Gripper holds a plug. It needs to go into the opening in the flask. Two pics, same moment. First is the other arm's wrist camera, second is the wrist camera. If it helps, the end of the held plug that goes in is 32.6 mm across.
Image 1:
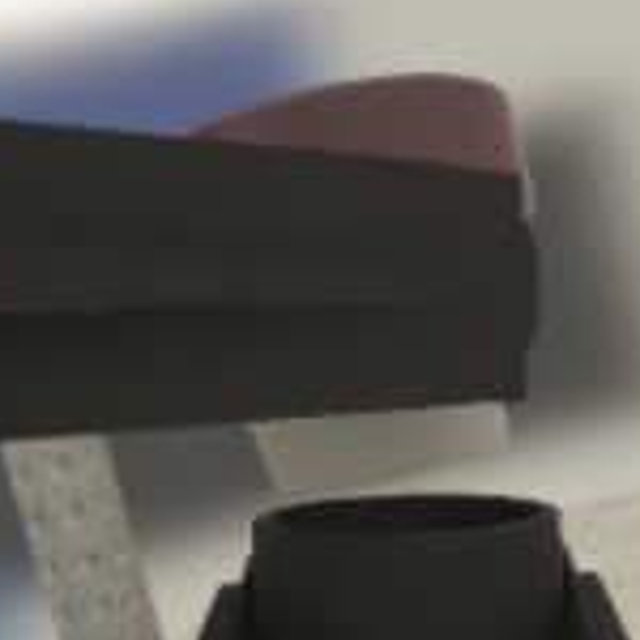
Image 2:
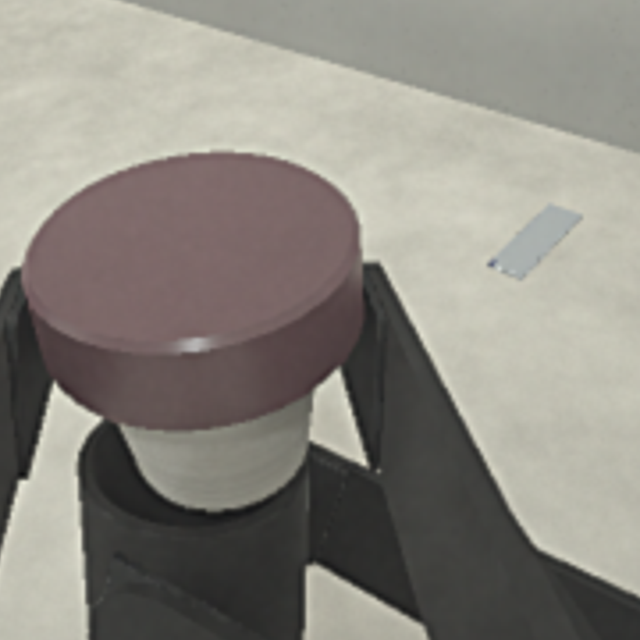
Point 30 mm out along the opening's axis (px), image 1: [398, 263]
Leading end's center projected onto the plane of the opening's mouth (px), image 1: [396, 519]
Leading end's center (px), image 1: [394, 470]
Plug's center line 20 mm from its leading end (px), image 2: [206, 337]
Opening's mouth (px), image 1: [406, 511]
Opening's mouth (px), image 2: [193, 453]
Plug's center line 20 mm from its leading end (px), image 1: [353, 302]
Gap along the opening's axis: 5.6 mm
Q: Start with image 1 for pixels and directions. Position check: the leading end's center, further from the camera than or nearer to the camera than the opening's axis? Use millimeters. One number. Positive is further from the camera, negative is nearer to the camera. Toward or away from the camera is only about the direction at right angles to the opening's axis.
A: -5.7
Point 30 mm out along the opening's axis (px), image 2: [190, 285]
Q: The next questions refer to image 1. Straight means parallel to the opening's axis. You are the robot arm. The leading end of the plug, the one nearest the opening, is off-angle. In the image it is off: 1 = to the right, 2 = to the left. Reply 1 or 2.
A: 1
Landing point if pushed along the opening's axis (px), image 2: [222, 467]
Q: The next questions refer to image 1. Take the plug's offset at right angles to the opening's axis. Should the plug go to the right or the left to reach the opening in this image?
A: The right
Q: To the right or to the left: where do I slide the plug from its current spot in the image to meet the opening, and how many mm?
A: To the right, 1.2 mm
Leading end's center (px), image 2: [222, 437]
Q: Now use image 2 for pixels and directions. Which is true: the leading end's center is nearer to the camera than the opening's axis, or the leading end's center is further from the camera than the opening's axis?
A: Nearer
